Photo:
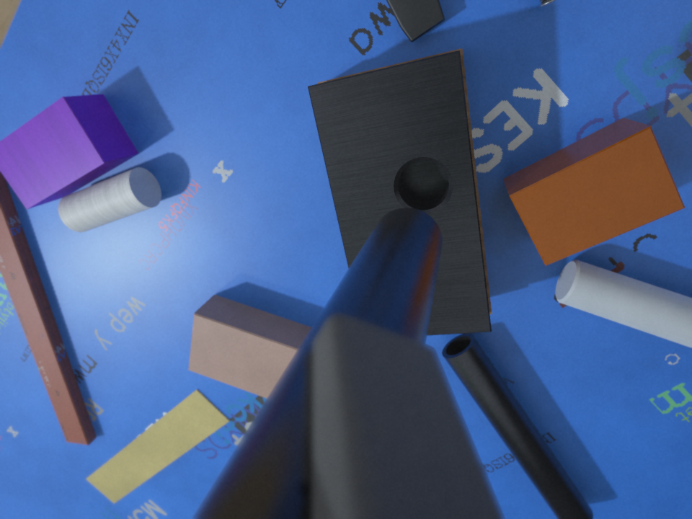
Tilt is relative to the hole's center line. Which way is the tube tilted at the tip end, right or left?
Right
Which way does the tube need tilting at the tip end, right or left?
Left
